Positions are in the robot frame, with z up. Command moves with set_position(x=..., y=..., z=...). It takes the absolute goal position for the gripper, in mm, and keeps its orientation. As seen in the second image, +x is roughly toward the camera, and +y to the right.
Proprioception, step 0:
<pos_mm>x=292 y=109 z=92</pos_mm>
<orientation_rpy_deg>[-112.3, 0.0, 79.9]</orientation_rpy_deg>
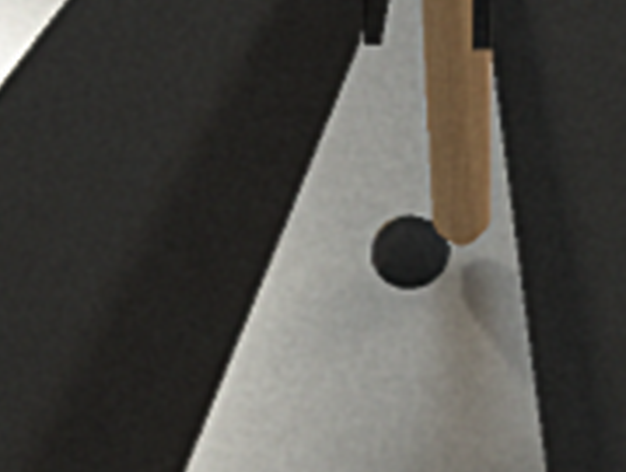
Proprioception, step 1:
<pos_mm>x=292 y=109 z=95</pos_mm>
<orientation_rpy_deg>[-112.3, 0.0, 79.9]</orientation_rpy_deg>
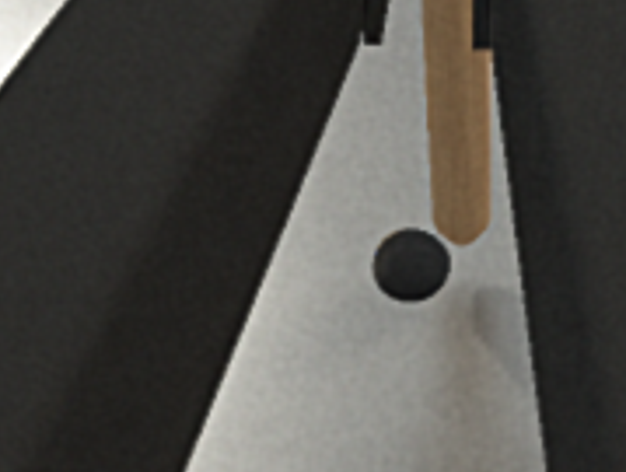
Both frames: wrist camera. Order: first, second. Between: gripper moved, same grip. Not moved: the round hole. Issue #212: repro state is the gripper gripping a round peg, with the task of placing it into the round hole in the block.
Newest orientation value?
[-112.3, 0.0, 79.9]

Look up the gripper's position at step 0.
x=292 y=109 z=92

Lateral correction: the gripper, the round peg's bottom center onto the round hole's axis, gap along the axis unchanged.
set_position(x=291, y=105, z=95)
